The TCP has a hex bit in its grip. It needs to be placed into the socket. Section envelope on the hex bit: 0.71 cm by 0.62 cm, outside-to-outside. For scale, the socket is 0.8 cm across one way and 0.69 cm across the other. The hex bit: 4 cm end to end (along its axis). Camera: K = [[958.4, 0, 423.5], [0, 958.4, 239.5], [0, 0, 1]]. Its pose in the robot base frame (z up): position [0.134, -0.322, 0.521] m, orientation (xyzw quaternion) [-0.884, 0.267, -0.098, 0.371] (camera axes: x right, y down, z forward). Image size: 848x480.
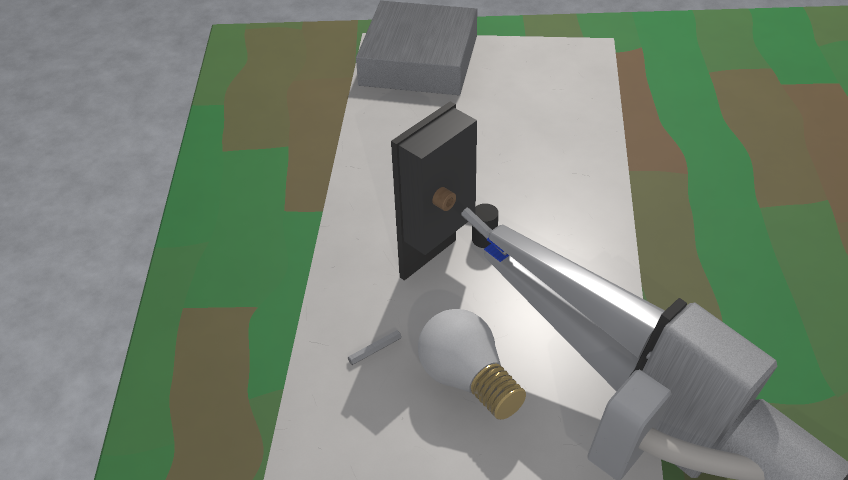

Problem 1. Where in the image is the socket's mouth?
(449, 202)

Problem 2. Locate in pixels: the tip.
(464, 210)

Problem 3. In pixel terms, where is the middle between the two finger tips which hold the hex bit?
(491, 239)

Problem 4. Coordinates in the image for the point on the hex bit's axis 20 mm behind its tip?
(485, 231)

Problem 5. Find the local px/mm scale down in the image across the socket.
1.5

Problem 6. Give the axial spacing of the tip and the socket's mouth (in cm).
1.27 cm

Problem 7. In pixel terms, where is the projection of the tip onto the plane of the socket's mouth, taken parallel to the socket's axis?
(450, 202)

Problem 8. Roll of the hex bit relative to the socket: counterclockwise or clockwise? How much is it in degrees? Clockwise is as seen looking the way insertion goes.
Can't tell exactly from this view: probably between 14° clockwise and 30° counterclockwise. A closer look or another angle would help.

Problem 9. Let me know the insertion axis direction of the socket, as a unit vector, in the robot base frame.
[-0.23, 0.97, 0.00]

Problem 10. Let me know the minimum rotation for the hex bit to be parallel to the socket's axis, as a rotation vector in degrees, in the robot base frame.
[-20, -5, -2]

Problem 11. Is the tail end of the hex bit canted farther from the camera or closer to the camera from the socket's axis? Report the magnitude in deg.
Farther, 17°

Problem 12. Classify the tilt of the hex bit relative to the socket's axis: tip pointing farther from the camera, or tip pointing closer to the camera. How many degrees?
Closer, 17°

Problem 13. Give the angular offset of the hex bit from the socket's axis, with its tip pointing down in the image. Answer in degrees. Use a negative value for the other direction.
-11

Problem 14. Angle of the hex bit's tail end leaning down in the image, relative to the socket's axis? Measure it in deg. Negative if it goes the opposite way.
11

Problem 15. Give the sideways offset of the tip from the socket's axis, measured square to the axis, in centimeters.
0.02 cm
